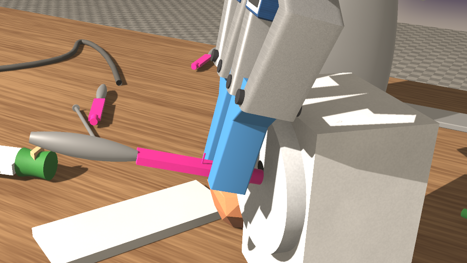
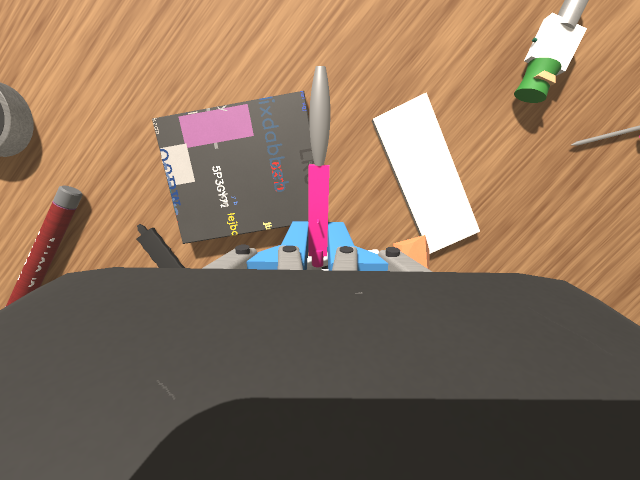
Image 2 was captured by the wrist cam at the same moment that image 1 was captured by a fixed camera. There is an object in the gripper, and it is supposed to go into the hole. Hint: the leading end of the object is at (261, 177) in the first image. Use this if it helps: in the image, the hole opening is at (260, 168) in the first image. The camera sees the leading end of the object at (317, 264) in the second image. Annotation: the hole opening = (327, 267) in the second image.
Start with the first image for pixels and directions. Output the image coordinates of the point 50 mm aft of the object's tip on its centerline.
(120, 153)
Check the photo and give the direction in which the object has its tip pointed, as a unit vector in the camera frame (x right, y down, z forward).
[0.95, 0.18, 0.26]
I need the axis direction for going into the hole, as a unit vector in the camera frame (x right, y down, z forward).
[0.95, -0.08, 0.30]
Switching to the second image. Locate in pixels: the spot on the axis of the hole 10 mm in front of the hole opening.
(325, 245)
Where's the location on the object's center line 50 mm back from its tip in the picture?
(319, 151)
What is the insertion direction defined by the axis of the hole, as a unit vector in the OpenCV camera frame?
[0.11, 0.98, 0.16]
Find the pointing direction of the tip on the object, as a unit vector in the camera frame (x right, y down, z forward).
[-0.02, 0.92, 0.38]
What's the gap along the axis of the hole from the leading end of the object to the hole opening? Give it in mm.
1.5 mm
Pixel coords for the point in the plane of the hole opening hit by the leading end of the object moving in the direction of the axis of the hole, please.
(317, 267)
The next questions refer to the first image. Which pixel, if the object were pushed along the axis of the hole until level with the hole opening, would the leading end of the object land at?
(265, 176)
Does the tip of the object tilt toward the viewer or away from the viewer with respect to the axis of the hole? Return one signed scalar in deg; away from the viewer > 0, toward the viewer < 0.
0
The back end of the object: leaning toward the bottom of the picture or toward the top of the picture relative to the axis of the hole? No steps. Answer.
up
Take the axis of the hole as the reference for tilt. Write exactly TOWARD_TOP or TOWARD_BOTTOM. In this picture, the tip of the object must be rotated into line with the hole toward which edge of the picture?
TOWARD_TOP
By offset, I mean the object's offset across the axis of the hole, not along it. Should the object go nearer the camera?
No
